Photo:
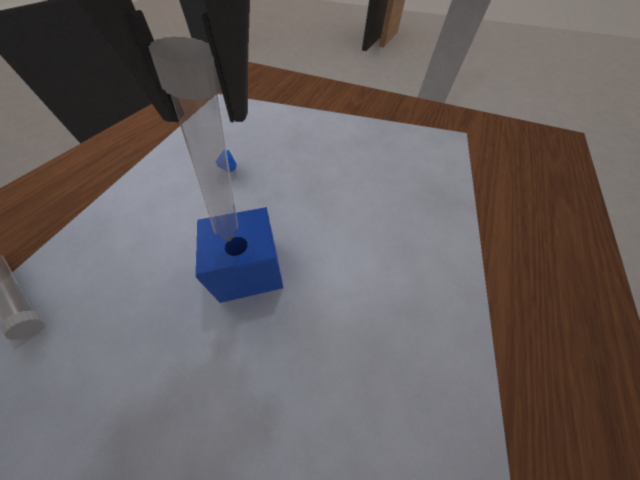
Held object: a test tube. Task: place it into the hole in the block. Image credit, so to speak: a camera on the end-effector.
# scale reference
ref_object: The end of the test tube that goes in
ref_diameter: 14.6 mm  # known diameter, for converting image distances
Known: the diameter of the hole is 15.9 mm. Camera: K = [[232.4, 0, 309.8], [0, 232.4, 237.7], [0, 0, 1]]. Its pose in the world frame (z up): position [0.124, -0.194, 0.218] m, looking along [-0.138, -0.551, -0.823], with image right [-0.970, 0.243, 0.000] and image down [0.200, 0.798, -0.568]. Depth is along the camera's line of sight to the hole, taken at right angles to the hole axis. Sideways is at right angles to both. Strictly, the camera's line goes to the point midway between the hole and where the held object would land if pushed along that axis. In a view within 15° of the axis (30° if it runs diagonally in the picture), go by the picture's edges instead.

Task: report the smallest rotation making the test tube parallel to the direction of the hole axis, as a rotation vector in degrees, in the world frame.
[3, 9, 0]
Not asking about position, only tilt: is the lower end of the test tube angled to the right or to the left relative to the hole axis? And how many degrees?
7.4 degrees left
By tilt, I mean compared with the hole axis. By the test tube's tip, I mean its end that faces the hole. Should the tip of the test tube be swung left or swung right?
It should be swung right.
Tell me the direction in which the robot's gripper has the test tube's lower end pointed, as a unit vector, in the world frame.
[0.15, -0.06, -0.99]
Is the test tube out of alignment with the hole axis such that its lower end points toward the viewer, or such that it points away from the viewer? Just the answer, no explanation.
away
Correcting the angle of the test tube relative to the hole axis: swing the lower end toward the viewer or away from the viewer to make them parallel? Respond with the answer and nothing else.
toward
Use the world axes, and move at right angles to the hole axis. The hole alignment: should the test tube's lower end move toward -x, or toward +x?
-x
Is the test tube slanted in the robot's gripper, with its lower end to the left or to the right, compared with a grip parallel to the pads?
left
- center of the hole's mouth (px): (236,246)
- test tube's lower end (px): (228,238)
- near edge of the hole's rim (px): (240,254)
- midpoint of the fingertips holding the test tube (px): (207,118)
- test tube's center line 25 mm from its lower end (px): (223,215)
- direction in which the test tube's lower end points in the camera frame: [-0.16, 0.54, 0.82]
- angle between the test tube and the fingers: 10.3 degrees
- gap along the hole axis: 0.9 cm
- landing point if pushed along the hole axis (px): (232,246)
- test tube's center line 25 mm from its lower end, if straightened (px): (216,214)
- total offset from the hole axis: 0.3 cm
